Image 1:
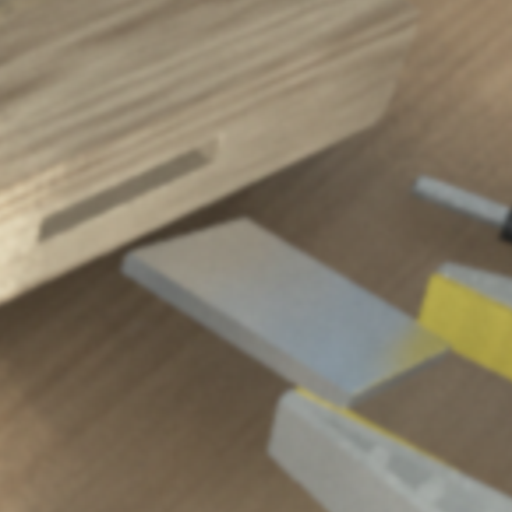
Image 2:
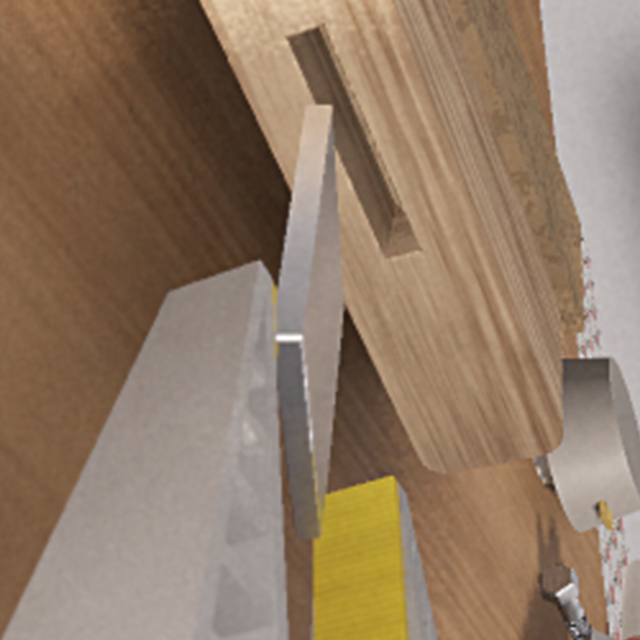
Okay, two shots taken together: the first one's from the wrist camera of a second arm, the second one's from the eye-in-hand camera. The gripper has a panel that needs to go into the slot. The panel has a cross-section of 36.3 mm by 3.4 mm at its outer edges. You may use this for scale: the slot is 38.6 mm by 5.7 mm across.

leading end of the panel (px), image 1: [184, 242]
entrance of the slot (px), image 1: [131, 191]
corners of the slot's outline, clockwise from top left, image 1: [42, 220], [221, 137], [214, 164], [38, 246]
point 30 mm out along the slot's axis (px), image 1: [255, 295]
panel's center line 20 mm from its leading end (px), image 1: [282, 303]
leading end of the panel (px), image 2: [326, 211]
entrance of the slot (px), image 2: [355, 150]
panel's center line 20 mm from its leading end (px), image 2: [314, 311]
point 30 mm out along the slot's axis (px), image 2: [325, 262]
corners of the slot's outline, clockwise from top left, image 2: [285, 39], [322, 26], [419, 251], [385, 260]
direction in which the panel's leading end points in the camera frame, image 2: [0.09, -0.68, 0.72]
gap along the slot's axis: 12 mm
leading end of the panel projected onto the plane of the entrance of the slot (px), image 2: [338, 170]
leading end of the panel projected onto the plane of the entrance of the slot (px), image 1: [138, 203]
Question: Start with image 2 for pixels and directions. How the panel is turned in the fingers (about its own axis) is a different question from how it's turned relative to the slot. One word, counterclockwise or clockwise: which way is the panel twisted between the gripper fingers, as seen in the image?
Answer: clockwise
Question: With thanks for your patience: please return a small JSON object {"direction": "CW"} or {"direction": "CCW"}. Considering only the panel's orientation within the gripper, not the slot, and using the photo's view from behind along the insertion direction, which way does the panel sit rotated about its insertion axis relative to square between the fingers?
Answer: {"direction": "CW"}
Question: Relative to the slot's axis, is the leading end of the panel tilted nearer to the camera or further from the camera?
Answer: nearer
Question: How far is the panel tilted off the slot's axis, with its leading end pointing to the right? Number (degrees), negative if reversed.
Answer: -5.8
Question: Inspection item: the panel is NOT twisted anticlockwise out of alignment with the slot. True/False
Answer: True
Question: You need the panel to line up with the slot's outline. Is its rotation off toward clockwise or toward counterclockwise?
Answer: It's off toward clockwise.
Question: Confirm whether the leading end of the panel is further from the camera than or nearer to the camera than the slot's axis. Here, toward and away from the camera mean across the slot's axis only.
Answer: further
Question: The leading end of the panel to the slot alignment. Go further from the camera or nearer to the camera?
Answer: nearer
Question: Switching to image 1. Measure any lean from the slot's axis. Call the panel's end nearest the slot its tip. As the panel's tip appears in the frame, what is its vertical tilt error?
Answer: Tip tilted down
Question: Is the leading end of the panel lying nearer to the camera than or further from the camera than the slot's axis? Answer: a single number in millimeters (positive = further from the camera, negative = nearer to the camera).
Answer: +4
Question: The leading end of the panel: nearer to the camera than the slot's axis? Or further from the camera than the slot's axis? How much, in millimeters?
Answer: 4 mm further
